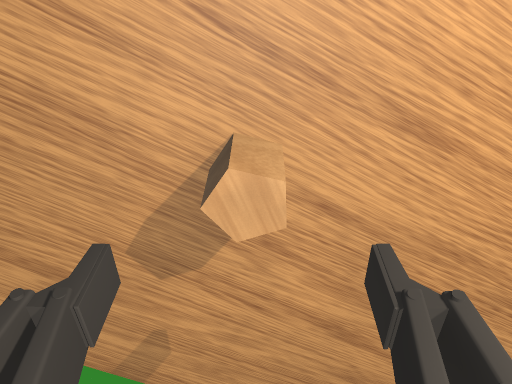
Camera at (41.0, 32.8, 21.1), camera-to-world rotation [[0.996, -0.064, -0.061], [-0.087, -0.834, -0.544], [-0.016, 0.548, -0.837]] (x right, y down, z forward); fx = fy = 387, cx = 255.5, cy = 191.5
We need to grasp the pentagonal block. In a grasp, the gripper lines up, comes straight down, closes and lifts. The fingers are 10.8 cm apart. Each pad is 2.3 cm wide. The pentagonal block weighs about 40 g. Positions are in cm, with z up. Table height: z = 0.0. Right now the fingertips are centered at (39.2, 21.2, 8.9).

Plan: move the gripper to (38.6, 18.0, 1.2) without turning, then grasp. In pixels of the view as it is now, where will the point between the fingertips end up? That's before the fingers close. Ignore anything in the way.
(243, 216)

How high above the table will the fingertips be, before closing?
1.2 cm

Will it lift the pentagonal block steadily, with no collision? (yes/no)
no
